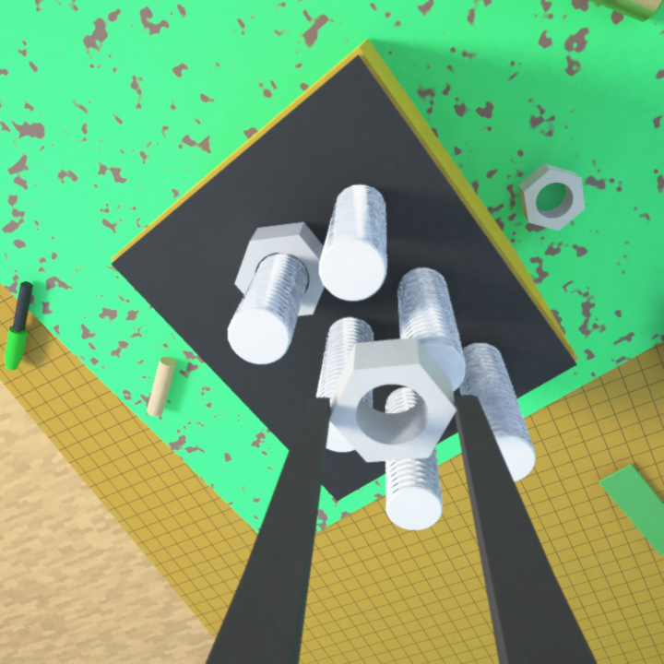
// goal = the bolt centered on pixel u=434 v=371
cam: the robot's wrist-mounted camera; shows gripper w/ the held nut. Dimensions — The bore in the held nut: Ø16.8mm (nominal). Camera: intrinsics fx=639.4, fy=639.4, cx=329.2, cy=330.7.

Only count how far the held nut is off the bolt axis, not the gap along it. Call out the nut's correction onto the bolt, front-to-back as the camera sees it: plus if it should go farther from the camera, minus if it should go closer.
-2.8 mm
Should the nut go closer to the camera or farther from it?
Closer
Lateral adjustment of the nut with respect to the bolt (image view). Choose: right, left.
Right
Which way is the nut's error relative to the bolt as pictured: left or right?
Left
